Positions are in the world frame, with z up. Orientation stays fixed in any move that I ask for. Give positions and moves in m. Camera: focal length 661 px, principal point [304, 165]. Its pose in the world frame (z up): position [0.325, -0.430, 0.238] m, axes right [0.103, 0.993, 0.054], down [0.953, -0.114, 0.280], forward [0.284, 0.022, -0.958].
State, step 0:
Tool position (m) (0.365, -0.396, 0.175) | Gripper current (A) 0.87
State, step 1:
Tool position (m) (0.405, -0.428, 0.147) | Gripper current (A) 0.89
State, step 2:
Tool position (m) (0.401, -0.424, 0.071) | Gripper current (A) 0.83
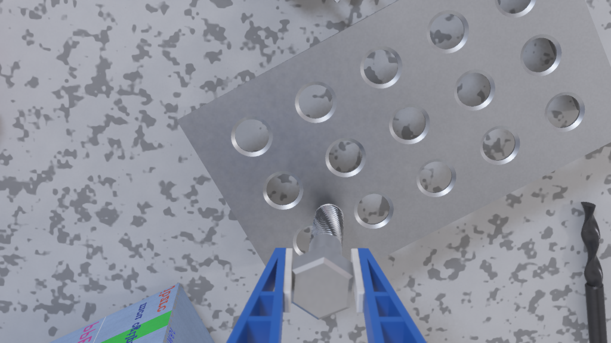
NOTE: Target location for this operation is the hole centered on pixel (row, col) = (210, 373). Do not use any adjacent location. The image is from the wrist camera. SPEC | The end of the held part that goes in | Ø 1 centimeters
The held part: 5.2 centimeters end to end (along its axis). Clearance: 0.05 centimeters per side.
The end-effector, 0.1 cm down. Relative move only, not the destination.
(0.000, 0.000, -0.001)
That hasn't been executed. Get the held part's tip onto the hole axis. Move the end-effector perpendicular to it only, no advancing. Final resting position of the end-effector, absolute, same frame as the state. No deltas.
(0.402, -0.408, 0.071)
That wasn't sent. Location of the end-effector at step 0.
(0.365, -0.396, 0.175)
